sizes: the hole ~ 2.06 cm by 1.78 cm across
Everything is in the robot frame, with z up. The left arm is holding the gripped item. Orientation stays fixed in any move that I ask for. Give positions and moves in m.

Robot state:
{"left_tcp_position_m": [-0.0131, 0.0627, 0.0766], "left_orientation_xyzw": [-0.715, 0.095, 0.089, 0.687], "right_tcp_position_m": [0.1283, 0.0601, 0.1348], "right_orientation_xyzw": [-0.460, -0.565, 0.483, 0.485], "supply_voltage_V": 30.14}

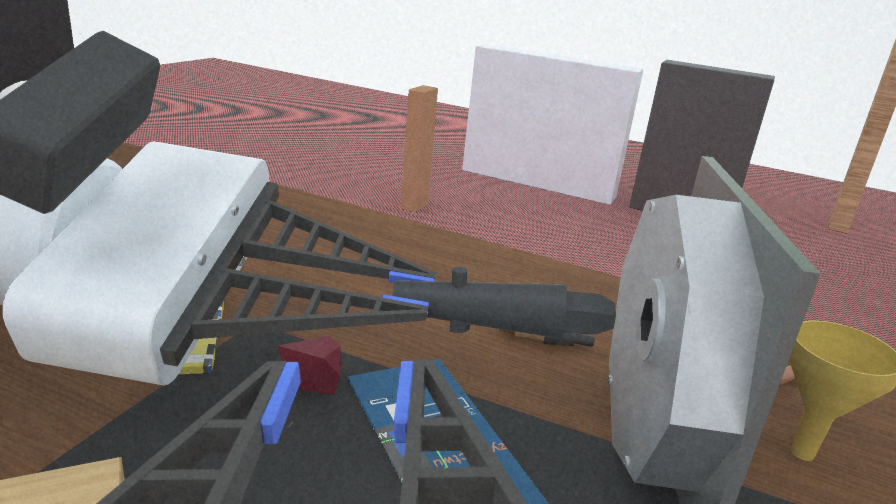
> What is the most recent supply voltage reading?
30.14 V
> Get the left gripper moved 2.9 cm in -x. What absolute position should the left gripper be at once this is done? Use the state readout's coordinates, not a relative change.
[-0.0421, 0.0627, 0.0766]
